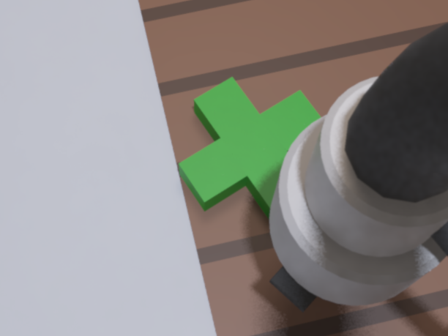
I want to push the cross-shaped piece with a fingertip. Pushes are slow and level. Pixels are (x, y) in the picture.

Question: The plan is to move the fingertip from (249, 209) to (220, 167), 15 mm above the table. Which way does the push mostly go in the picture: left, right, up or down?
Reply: up

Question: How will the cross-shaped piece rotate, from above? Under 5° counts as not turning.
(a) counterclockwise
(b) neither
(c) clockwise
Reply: c
